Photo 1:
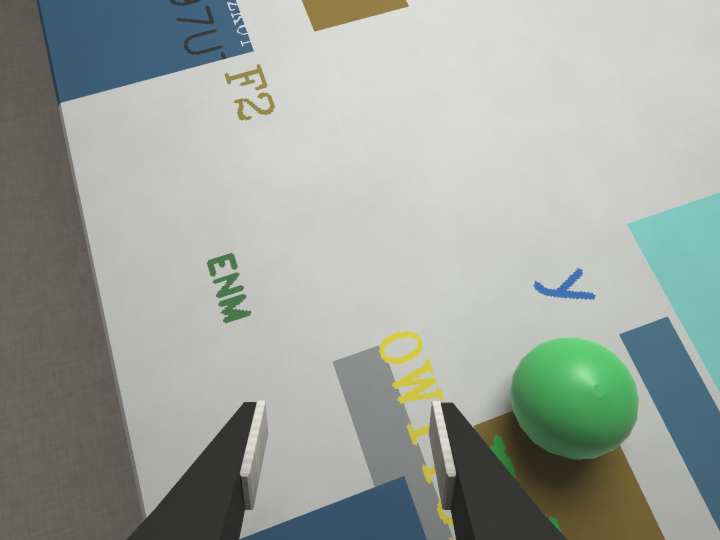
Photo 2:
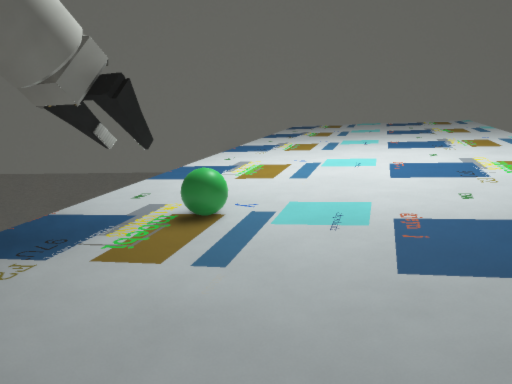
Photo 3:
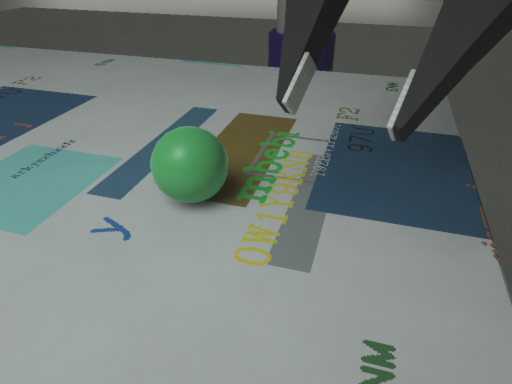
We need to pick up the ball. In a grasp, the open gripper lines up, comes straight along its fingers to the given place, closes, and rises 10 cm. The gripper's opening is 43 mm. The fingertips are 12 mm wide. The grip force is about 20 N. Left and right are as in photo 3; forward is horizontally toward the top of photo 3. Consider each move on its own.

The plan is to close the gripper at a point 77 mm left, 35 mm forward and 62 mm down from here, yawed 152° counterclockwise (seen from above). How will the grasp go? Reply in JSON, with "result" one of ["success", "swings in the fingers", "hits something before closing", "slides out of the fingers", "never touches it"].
{"result": "hits something before closing"}

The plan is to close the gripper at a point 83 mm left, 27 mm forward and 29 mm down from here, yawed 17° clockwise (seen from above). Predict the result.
It slips out as the fingers close.

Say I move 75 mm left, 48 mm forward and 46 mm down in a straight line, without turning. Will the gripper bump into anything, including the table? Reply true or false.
true

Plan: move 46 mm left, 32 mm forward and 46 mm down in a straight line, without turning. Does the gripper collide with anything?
Yes
